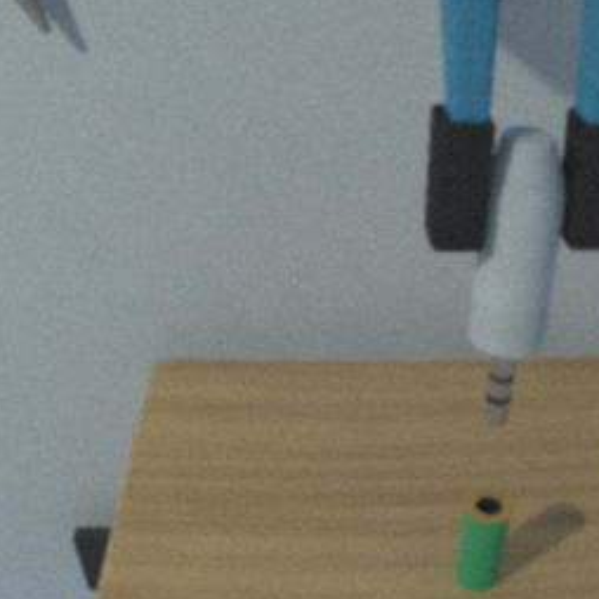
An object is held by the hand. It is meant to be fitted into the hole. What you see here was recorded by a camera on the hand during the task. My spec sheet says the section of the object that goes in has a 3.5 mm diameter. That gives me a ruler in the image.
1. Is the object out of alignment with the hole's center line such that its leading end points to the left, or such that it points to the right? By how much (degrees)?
0°
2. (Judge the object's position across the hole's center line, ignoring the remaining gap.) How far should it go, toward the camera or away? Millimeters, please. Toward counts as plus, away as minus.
+4.2 mm
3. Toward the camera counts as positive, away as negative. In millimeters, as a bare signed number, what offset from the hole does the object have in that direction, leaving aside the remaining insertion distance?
-4.2
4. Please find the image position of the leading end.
(494, 421)
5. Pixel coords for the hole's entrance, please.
(489, 505)
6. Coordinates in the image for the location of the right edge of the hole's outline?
(502, 507)
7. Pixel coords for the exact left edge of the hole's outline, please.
(475, 503)
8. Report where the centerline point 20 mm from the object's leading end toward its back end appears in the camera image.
(511, 297)
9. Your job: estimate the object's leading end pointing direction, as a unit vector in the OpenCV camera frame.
[0.00, 0.91, 0.41]
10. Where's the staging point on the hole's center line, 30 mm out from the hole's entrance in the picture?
(515, 328)
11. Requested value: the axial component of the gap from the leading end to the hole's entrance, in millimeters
12.0
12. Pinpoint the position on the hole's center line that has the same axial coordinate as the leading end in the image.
(499, 441)
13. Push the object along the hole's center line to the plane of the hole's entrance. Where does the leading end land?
(485, 486)
